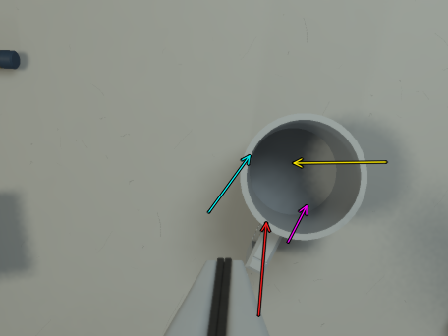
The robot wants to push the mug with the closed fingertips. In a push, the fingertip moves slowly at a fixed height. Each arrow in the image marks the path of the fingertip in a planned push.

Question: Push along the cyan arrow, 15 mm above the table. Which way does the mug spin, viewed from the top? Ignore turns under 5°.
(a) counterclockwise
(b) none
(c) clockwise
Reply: c
